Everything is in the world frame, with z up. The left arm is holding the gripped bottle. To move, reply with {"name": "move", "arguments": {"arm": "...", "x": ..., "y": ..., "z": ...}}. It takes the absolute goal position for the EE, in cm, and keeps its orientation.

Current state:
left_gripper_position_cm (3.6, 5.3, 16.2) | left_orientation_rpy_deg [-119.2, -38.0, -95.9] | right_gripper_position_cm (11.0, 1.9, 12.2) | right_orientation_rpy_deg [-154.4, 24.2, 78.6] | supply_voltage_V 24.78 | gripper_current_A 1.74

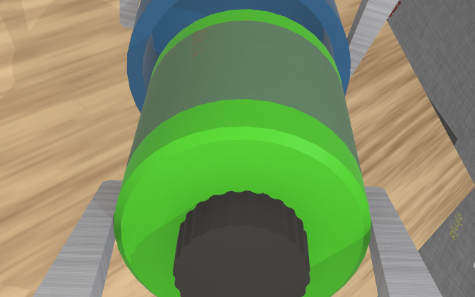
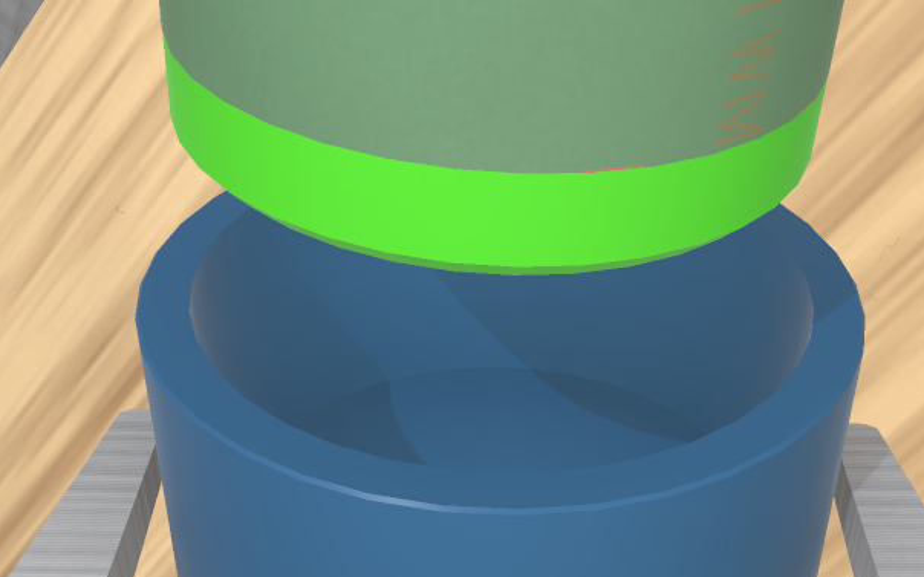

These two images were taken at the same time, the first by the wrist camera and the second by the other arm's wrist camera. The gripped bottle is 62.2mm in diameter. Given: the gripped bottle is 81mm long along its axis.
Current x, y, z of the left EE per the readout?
(3.6, 5.3, 16.2)
